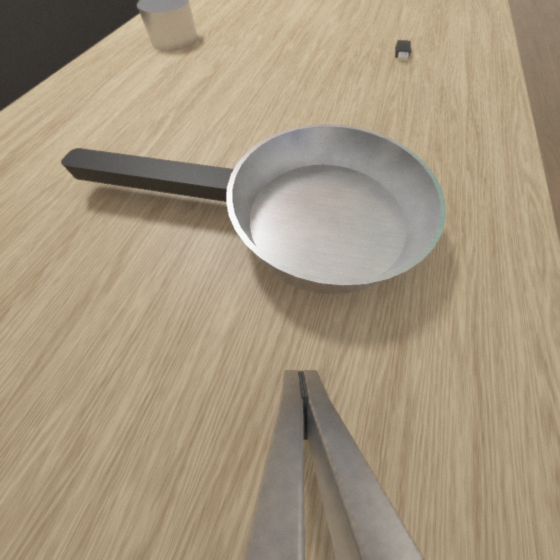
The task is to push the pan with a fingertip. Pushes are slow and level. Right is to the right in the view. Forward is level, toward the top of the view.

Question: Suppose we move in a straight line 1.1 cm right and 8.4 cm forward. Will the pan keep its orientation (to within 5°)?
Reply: Yes.

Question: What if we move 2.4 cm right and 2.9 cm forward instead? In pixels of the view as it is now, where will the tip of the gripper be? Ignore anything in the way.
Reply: [337, 337]

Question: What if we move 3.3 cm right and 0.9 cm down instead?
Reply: [354, 389]
